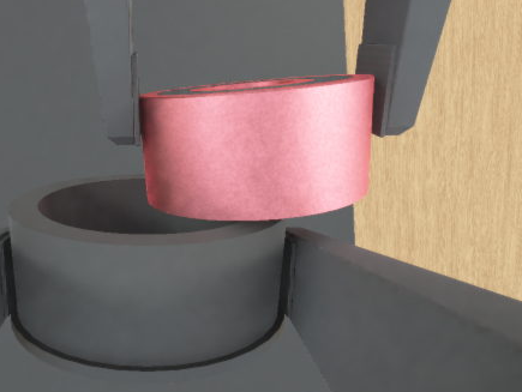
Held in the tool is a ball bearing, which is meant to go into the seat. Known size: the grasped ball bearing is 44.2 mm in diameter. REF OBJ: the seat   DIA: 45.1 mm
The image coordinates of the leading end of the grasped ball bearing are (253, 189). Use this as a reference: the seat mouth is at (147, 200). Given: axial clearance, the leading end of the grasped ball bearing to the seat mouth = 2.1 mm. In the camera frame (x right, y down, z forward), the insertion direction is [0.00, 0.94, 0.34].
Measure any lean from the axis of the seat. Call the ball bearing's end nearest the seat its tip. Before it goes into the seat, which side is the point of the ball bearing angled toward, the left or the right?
It's angled toward the right.

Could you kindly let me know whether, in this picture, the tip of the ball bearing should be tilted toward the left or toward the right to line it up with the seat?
The tip should be tilted toward the left.

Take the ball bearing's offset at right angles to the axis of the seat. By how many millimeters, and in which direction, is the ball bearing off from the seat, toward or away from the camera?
3 mm away from the camera

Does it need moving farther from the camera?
No.
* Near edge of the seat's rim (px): (133, 234)
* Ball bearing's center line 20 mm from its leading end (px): (250, 89)
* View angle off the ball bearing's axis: 76.5°
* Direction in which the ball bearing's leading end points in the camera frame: [0.09, 0.94, 0.33]
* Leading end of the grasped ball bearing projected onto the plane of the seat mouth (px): (252, 199)
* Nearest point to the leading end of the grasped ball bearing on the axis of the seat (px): (147, 190)
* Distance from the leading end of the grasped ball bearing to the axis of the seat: 22 mm
